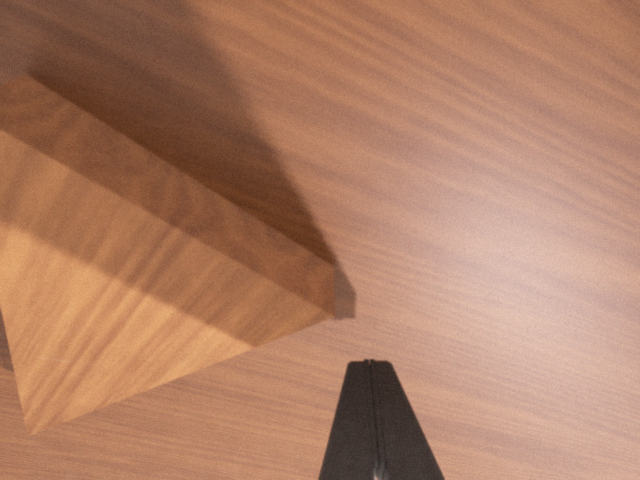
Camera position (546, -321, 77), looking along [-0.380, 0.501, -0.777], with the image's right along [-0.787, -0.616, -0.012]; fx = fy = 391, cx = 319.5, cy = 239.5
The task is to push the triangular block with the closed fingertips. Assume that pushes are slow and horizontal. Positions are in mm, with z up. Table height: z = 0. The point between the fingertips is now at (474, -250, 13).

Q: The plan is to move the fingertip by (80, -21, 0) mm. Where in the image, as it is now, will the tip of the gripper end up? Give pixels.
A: (122, 164)

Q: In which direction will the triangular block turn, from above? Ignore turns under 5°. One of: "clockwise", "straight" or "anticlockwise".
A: anticlockwise
